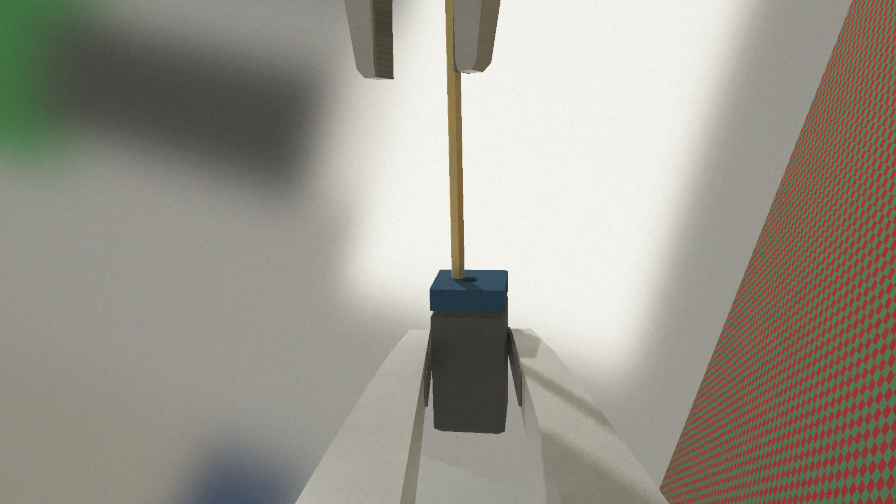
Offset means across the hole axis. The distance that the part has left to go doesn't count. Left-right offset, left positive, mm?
2.6 mm
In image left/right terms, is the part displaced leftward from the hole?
Yes
